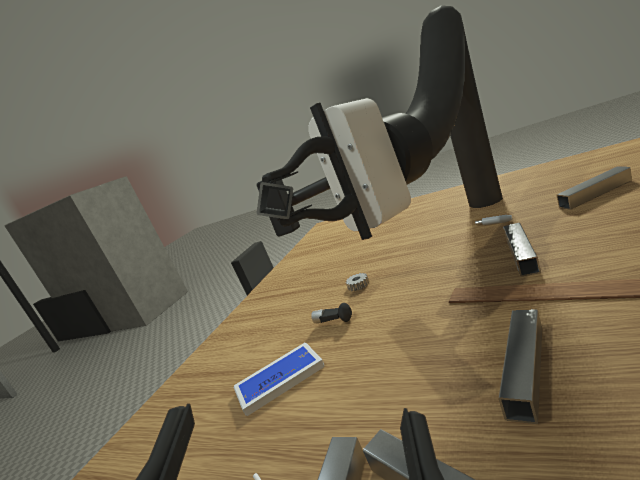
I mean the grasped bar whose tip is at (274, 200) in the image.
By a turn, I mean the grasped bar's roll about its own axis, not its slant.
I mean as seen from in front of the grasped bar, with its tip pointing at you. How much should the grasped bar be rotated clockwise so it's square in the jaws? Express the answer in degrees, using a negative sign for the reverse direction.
-31

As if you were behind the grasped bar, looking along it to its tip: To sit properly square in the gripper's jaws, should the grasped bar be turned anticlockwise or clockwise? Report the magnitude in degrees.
31° clockwise
